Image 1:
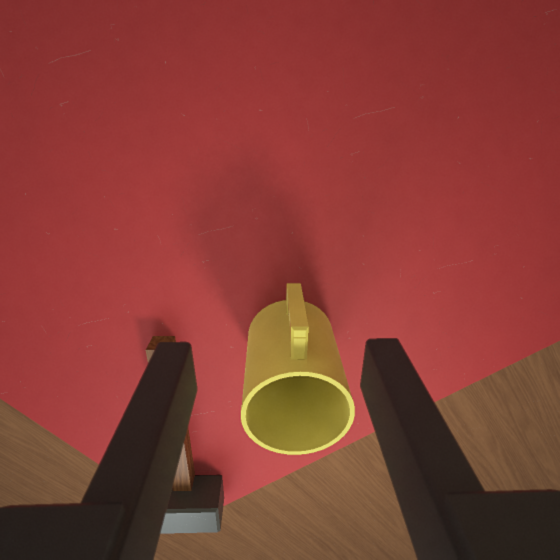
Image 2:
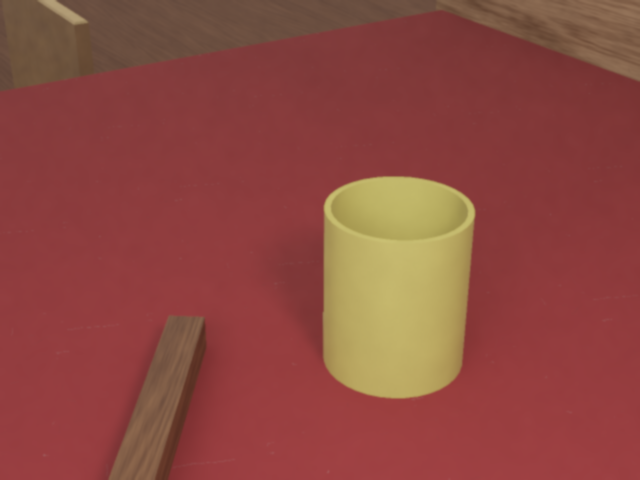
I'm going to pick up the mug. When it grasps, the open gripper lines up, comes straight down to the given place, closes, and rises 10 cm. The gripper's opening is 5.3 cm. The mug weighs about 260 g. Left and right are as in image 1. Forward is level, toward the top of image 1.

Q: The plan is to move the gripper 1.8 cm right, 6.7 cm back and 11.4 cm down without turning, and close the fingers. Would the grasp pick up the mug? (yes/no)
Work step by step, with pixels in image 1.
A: Open fingertips: [263, 333] and [338, 332]
Their height above the table: 8.3 cm
Way in: clear.
The fingers overlap it by 0.5 cm from their tips.
Width at the pads: 1.1 cm
Once gripped, the pads press on it head-on.
Weight: about 260 g
Center of mass: [293, 359], 5.5 cm horizontally from the middle of where it's gripped
The pads can hold that.
Answer: yes

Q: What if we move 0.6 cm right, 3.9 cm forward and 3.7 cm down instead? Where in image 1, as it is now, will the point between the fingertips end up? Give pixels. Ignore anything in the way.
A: [291, 213]

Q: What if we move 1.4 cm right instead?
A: [323, 364]

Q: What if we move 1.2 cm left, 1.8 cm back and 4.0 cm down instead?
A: [249, 338]

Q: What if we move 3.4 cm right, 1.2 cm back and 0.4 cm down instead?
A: [377, 383]

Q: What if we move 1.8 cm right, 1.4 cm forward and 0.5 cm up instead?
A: [341, 337]

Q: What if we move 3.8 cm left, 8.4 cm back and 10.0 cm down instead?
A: [220, 365]

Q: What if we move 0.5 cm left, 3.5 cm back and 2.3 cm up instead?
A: [263, 508]

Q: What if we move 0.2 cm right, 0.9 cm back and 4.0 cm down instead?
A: [282, 320]
